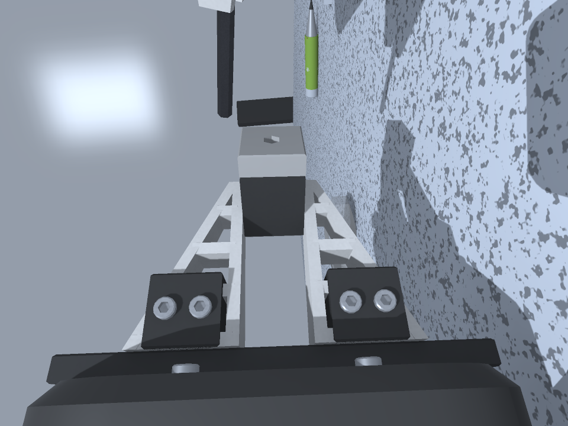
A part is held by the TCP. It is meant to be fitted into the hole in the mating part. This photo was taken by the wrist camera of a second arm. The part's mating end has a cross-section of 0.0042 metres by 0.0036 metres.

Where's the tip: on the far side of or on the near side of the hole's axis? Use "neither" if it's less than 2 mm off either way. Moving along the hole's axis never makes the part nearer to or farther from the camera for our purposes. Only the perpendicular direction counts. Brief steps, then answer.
Tip at [224, 114], hole at [271, 139]
Gap along the axis ≈ 1.5 mm
Pushed straight in, it lands at [225, 119]
Its miss has a component of 22.2 px to the far side
Scale that way ≈ 1.51 px/mm
Offset = 22.2 / 1.51 = 14.7 mm
So: Far side

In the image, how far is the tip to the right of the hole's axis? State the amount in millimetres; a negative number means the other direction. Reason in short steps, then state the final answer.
Tip at [224, 114], hole at [271, 139]
Gap along the axis ≈ 1.5 mm
Pushed straight in, it lands at [225, 119]
Its miss has a component of 44.8 px left
Scale that way ≈ 3.63 px/mm
Offset = 44.8 / 3.63 = 12.3 mm
So: -12.3

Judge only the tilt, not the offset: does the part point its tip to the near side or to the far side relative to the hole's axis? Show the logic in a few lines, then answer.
Tip at [224, 114]
20 mm back along its center line: [225, 44]
If it were straight, that would be at [216, 40]
The difference has a component of 2.7 px to the near side
At about 0.9 px/mm, that's 2.7 / 0.9 = 3.0 mm
Its tail end leans asin(3.0 / 20) = 9° that way, so its tip points to the far side
So: Far side

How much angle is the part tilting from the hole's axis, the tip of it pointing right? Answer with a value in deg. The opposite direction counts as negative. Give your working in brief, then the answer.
Tip at [224, 114]
20 mm back along its center line: [225, 44]
If it were straight, that would be at [216, 40]
The difference has a component of 8.8 px right
At about 3.98 px/mm, that's 8.8 / 3.98 = 2.2 mm
Its tail end leans asin(2.2 / 20) = 6° that way, so its tip points left
So: -6

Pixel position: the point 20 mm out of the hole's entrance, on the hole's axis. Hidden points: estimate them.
[269, 59]

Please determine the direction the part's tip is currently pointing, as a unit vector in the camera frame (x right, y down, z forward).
[-0.12, 0.71, 0.70]

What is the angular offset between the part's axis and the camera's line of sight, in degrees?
59°

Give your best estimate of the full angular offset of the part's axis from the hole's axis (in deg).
11°
